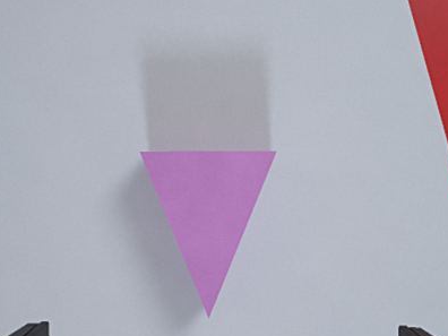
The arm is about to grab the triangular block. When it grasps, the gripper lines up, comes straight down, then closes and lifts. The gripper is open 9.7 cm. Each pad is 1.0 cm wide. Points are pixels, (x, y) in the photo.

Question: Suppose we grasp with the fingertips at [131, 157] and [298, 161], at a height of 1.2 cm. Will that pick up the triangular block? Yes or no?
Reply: Yes
